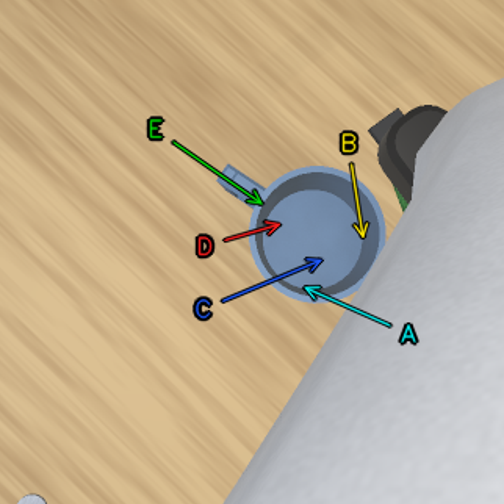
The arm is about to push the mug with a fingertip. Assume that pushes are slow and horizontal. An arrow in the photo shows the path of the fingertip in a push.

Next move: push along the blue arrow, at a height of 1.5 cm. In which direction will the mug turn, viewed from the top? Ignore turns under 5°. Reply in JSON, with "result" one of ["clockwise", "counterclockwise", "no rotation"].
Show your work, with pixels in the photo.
The push goes from (222, 301) to (320, 260).
In the photo, it goes mostly right.
The center of mass is at (305, 231).
The push's line passes below the center of mass.
Pushing right, below the center of mass, turns it counterclockwise.
Answer: {"result": "counterclockwise"}
